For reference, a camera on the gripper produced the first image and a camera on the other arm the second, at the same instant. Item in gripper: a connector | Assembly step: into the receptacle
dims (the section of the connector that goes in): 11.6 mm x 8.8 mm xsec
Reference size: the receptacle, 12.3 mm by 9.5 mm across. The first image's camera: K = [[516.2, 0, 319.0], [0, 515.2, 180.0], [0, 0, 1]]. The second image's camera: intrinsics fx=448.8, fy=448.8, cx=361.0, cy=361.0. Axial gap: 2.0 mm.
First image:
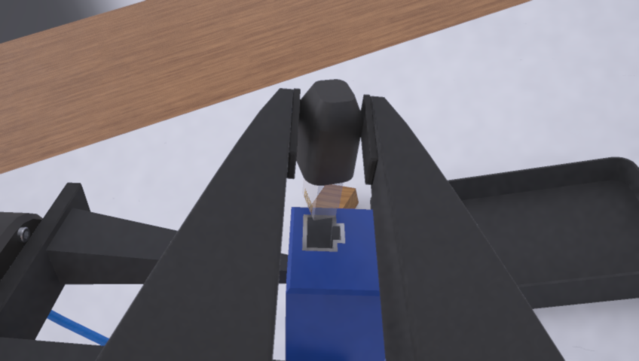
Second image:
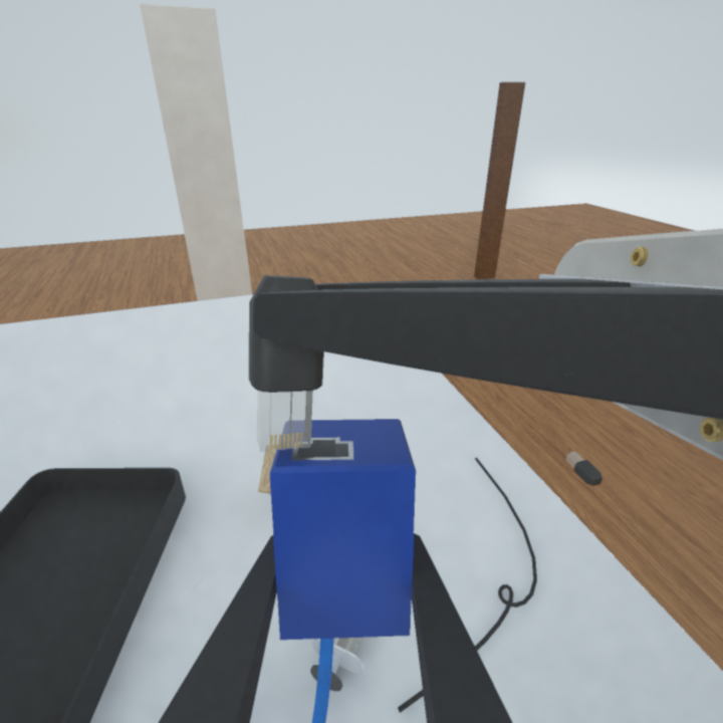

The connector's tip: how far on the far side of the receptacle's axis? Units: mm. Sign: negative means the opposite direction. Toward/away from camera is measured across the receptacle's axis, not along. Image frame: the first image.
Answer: 9
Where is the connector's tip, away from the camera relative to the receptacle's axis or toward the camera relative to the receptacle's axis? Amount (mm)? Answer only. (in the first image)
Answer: away, 9 mm
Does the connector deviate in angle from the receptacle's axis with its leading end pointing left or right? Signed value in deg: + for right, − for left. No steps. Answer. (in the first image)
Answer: -3
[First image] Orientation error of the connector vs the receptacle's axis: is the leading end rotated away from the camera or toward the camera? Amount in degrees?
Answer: away, 4°
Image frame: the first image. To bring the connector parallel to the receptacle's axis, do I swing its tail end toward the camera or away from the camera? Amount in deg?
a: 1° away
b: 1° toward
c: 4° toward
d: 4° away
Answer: d
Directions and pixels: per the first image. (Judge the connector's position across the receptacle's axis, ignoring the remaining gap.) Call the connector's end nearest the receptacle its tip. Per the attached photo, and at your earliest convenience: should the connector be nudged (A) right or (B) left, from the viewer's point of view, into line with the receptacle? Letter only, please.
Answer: A
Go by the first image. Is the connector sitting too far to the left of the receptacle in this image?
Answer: Yes
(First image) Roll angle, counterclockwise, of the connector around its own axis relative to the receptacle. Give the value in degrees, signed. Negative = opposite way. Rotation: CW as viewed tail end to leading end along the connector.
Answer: 18
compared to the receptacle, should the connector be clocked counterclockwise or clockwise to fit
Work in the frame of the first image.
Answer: clockwise
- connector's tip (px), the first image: (318, 205)
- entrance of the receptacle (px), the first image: (319, 232)
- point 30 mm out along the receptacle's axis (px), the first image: (325, 143)
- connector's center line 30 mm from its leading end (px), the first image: (329, 121)
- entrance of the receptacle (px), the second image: (323, 450)
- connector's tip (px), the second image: (283, 444)
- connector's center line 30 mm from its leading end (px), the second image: (287, 318)
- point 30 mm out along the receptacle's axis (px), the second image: (319, 328)
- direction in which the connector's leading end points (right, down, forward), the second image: [-0.06, 0.97, 0.22]
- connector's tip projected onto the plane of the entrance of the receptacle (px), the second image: (283, 452)
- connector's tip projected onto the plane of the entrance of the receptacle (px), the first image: (318, 210)
